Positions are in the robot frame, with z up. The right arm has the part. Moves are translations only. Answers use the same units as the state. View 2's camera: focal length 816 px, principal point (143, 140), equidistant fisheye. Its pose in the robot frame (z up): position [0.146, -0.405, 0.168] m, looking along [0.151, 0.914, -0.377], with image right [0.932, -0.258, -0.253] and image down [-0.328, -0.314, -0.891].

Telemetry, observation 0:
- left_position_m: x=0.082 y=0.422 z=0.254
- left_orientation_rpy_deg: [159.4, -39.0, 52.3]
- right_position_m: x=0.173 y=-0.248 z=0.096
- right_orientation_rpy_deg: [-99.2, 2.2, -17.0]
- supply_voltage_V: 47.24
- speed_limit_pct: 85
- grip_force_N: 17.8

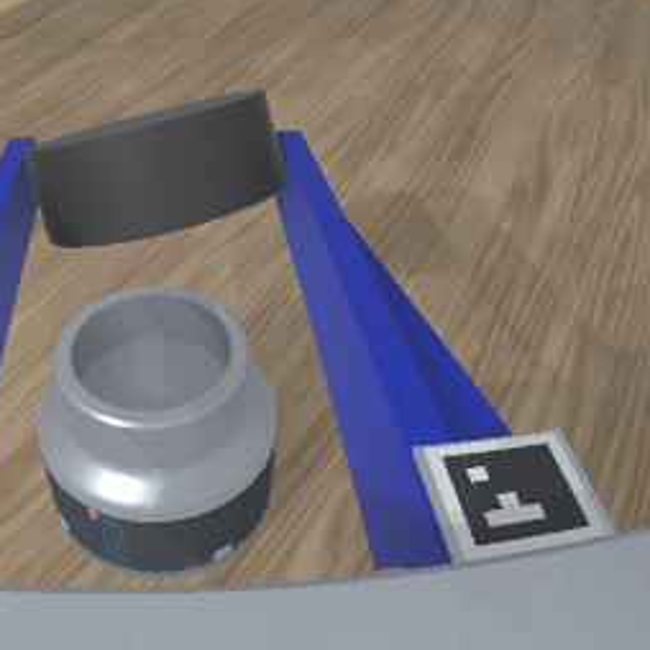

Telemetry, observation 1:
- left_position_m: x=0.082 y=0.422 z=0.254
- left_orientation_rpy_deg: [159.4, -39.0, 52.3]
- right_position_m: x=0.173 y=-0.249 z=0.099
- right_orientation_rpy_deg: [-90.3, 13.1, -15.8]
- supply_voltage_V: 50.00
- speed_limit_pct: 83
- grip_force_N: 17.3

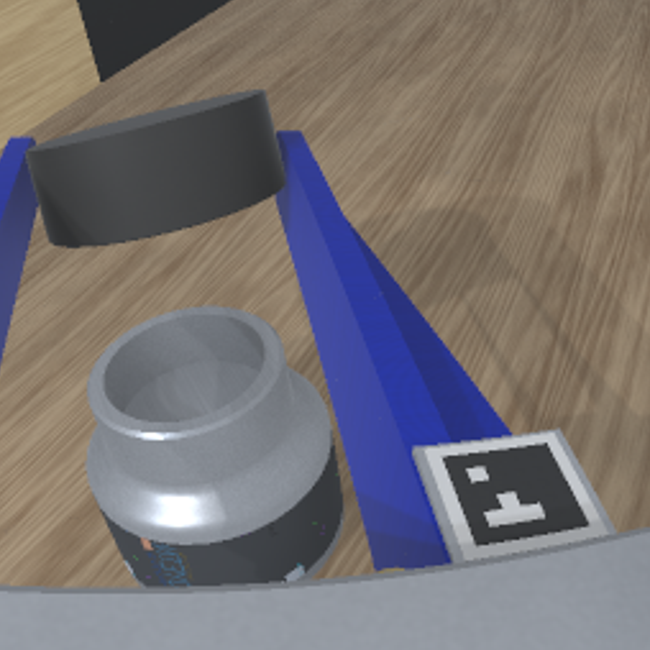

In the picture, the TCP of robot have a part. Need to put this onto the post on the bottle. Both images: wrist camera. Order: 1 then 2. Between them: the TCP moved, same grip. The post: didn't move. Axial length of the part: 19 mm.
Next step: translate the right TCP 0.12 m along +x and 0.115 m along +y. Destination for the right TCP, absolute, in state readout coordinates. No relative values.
x=0.293 y=-0.134 z=0.099
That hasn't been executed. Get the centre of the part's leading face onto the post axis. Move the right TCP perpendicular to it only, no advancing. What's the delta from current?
x=-0.006 y=-0.001 z=0.000
